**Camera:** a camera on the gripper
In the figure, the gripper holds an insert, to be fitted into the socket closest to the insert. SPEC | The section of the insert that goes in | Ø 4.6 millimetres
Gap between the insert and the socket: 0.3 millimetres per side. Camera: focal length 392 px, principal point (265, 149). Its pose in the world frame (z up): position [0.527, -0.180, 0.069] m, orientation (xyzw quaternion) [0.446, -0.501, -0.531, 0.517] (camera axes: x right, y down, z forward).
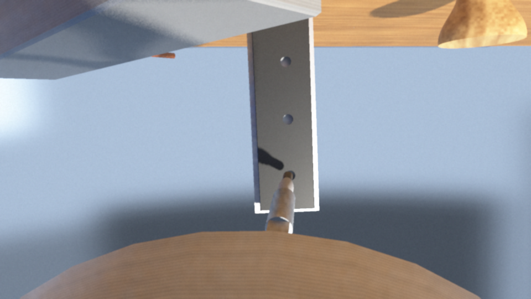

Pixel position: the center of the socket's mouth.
(290, 175)
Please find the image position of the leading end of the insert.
(287, 175)
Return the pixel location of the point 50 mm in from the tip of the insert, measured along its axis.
(279, 222)
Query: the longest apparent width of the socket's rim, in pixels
10 px
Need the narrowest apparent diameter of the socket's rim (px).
10 px
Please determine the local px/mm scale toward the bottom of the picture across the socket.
2.0
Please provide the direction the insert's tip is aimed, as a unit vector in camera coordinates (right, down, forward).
[0.11, -0.28, 0.95]
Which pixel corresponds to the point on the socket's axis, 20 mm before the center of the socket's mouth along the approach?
(292, 182)
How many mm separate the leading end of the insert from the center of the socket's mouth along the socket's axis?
Unclear when looking along the axis: roughly 0 to 12 mm. A look from the side would help.
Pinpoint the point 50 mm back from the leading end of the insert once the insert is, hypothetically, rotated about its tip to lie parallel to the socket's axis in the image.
(295, 198)
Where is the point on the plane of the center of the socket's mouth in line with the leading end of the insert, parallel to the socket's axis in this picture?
(287, 173)
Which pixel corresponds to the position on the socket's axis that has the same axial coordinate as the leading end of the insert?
(291, 178)
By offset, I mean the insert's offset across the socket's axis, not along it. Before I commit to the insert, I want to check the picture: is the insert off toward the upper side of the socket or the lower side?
It's off toward the upper side in the picture.
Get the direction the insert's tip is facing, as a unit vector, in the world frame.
[-0.98, -0.06, -0.18]
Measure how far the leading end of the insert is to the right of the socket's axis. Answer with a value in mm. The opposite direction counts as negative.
-1.6
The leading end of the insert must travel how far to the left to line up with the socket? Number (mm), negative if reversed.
-1.6
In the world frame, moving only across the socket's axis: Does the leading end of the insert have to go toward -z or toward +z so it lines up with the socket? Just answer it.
+z
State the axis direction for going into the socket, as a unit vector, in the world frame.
[-1.00, 0.07, 0.00]
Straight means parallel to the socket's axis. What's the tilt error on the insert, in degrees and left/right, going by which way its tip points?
6° right
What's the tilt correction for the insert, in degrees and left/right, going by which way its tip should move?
6° left
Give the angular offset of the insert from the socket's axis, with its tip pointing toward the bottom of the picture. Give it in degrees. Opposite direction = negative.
-11
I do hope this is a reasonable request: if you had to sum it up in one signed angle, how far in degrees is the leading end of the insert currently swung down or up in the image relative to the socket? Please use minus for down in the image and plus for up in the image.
+11°
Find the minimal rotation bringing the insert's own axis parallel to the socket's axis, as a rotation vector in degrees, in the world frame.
[1, 10, -7]
